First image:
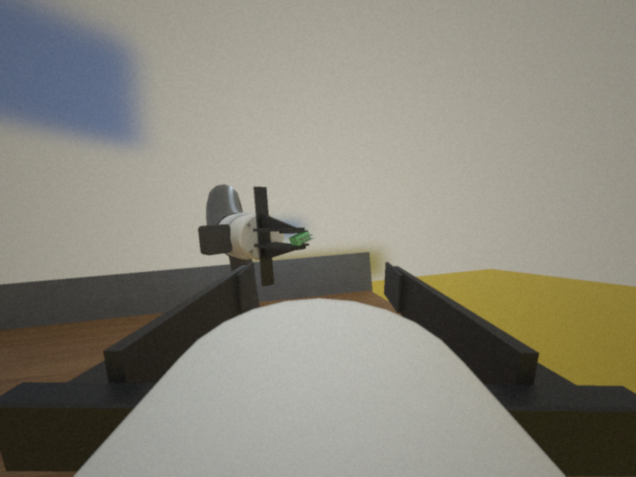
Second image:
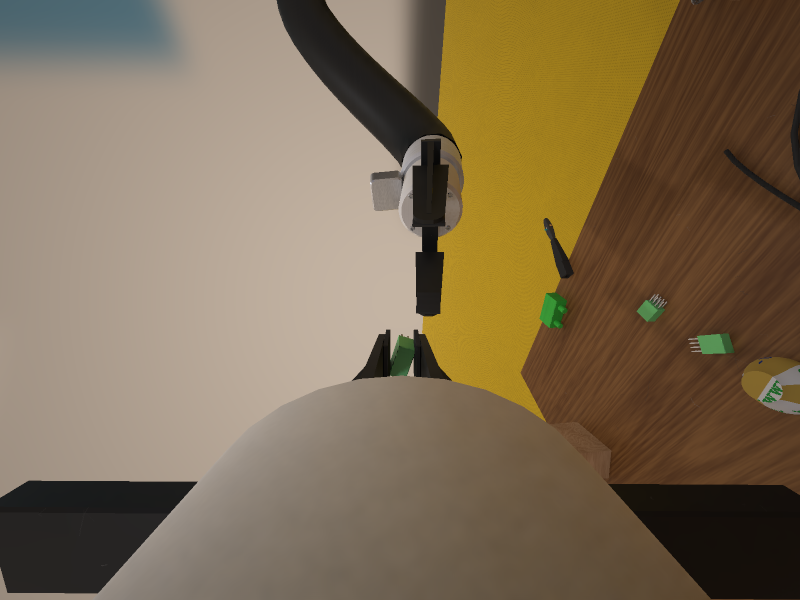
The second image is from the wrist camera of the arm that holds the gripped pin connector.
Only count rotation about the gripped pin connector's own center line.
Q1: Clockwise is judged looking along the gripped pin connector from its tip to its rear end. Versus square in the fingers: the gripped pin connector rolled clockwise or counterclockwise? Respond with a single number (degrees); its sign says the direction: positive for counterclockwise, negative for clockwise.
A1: 18

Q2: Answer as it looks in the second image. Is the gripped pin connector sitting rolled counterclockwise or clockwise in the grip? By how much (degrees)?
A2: 18 deg clockwise

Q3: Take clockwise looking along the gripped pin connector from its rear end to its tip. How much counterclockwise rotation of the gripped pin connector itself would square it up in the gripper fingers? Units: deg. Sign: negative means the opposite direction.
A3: 18

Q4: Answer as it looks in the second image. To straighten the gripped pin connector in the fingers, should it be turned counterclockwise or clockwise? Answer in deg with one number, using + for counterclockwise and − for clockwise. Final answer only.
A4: 18
